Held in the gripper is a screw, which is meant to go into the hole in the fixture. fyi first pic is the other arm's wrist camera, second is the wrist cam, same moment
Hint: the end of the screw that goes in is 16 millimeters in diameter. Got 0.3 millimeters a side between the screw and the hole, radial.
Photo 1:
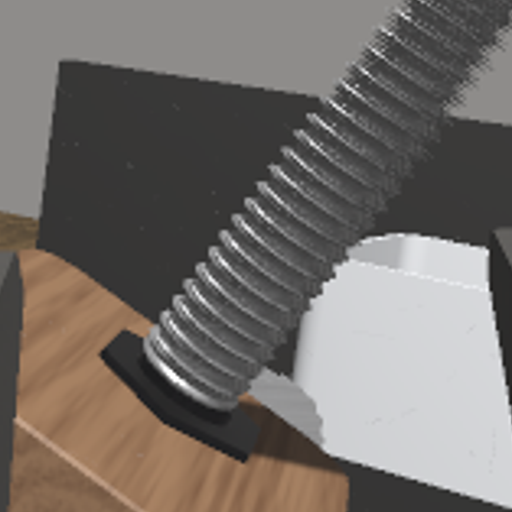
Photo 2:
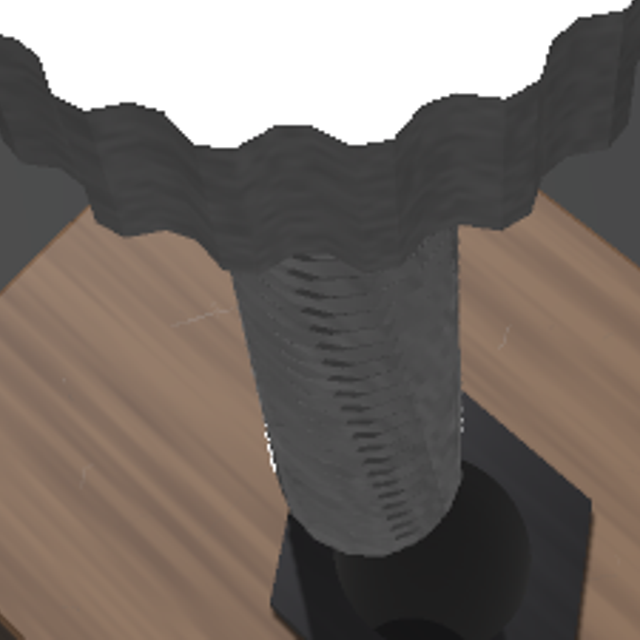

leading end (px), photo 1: [187, 375]
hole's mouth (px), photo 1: [184, 388]
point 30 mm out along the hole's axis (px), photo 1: [308, 220]
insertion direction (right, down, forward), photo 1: [-0.56, 0.80, 0.20]
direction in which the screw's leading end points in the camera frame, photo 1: [-0.56, 0.79, 0.25]
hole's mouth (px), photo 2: [432, 551]
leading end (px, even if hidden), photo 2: [367, 463]
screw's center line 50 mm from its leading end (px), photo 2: [337, 211]
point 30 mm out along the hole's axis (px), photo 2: [444, 439]
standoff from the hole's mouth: 4.1 mm
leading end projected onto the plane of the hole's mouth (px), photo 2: [367, 478]
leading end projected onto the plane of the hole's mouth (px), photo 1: [170, 398]
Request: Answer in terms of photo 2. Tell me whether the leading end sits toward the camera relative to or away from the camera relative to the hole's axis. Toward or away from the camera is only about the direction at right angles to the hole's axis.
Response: away
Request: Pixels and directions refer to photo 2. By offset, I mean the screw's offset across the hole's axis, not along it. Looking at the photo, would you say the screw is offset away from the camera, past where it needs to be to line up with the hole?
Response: Yes
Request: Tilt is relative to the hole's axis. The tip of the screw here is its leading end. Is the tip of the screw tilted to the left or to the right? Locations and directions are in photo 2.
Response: The tip is tilted to the right.
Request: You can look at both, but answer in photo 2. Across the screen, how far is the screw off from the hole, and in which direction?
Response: 5.8 mm to the left
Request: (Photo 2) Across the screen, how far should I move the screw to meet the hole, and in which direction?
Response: 5.8 mm to the right
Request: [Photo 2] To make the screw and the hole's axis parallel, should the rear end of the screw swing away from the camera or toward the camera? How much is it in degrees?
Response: toward, 1 deg
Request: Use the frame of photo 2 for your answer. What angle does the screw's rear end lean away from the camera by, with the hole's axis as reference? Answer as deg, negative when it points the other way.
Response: 1
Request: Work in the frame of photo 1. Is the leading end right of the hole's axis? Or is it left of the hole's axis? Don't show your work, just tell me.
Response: left
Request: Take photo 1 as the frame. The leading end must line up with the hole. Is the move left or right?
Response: right
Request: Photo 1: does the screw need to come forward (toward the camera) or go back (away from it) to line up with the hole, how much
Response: back, 7.9 mm
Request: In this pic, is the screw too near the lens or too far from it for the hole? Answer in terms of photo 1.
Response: Too near
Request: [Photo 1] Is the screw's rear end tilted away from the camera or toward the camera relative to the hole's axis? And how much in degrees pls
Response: toward, 3 deg
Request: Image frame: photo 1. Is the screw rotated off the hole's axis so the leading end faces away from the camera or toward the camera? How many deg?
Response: away, 3 deg
